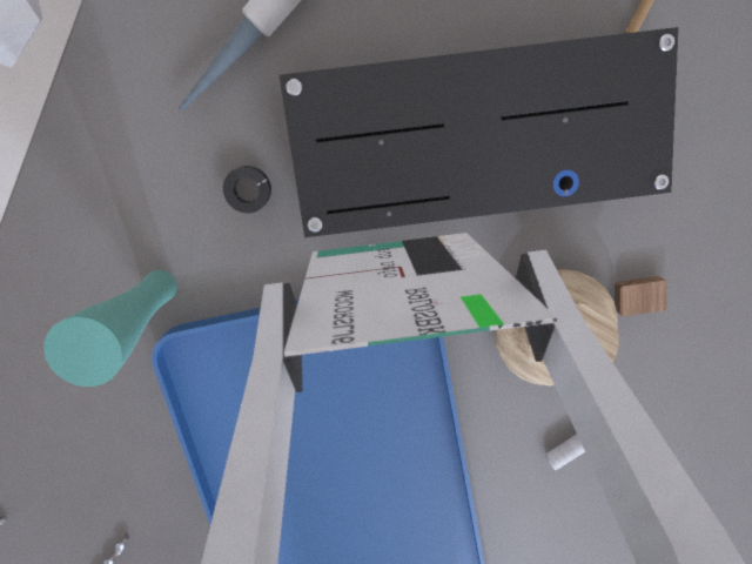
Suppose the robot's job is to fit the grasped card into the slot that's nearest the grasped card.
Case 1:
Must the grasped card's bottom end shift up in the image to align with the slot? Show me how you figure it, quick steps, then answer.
Tip at (389, 243), slot at (388, 205)
Gap along the axis ≈ 53.0 mm
Pushed straight in, it lands at (381, 217)
Its miss has a component of 12.3 px down in the image
Scale that way ≈ 2.25 px/mm
Offset = 12.3 / 2.25 = 5.5 mm
Final answer: yes

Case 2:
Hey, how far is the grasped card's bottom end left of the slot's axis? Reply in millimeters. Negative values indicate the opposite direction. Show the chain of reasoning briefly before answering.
Tip at (389, 243), slot at (388, 205)
Gap along the axis ≈ 53.0 mm
Pushed straight in, it lands at (381, 217)
Its miss has a component of 6.8 px left
Scale that way ≈ 2.26 px/mm
Offset = 6.8 / 2.26 = 3.0 mm
Final answer: 3.0
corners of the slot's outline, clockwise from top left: (328, 210), (447, 196), (447, 199), (328, 214)
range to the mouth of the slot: 24.0 cm
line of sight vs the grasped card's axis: 13°
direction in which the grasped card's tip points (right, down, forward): [-0.05, -0.28, 0.96]
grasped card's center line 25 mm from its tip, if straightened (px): (395, 260)
